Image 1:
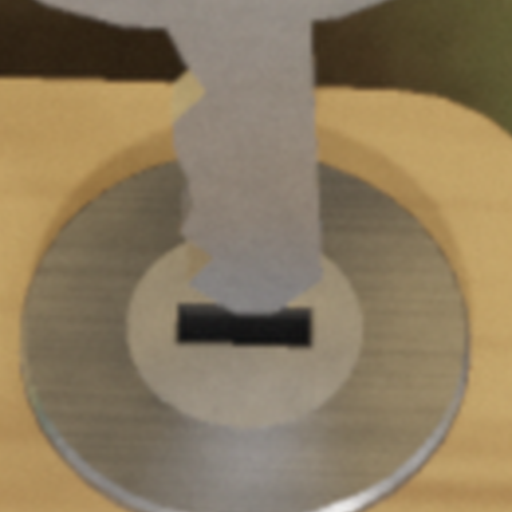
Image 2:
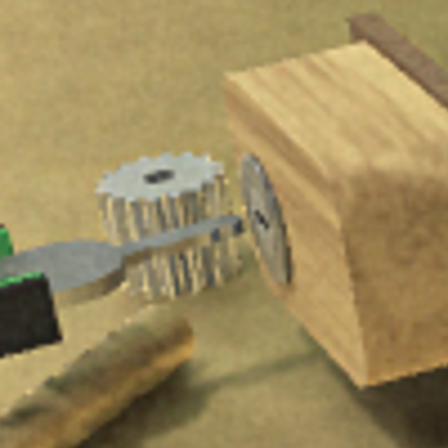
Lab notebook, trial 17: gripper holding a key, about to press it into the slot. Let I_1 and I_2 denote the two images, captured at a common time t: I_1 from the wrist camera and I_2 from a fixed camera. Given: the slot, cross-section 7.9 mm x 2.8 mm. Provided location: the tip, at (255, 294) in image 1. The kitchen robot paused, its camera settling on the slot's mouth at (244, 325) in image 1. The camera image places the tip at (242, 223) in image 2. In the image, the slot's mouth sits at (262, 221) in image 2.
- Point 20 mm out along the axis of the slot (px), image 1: (248, 108)
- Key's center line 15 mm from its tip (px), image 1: (242, 129)
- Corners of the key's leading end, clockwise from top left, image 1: (235, 276), (275, 275), (276, 312), (235, 313)
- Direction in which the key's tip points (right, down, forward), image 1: [0.06, 0.66, 0.75]
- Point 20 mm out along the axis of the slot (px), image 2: (164, 246)
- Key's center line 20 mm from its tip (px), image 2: (145, 250)
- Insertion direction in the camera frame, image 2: [0.88, -0.30, 0.36]
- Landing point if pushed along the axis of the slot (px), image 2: (261, 218)
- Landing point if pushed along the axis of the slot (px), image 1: (254, 331)

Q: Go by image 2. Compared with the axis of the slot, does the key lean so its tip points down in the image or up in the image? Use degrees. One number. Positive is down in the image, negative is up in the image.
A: -1.2

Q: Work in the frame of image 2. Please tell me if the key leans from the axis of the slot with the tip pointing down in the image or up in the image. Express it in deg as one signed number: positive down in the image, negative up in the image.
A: -1.2

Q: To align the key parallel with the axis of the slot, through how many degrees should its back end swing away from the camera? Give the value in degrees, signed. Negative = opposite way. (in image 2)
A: 3.2

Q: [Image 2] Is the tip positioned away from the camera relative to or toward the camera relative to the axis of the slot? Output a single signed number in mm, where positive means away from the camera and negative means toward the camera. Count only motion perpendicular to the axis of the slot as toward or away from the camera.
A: 0

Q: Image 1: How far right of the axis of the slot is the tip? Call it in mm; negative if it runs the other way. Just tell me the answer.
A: 1
